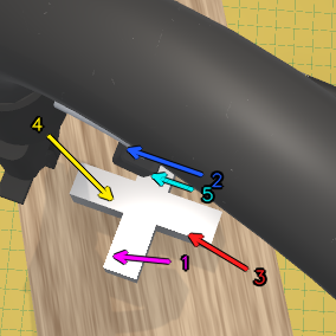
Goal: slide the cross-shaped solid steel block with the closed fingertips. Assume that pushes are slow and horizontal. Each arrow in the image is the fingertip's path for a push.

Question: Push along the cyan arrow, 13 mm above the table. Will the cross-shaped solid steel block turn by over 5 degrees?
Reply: Yes.
